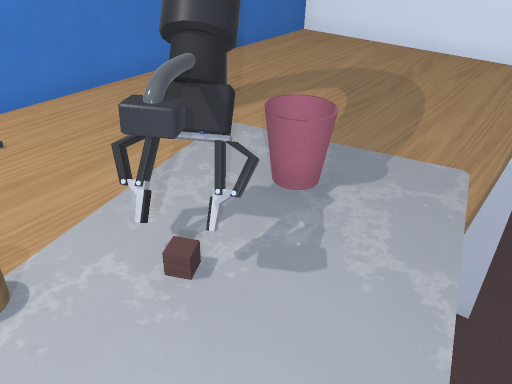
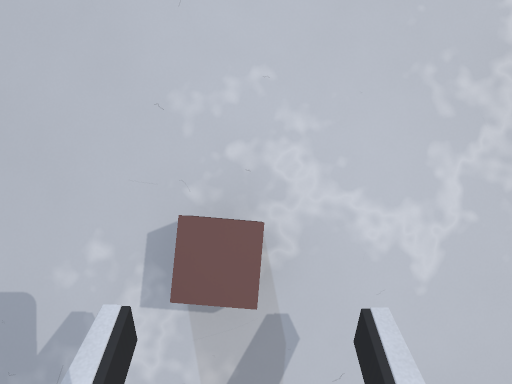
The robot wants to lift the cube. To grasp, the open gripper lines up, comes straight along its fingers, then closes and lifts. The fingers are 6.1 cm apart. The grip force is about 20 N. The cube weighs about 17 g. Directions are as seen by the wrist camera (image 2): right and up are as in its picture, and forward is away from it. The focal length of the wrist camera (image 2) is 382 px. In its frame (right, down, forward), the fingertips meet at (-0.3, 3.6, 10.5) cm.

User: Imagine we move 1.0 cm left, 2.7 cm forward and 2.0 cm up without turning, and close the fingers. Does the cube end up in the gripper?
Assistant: Yes.
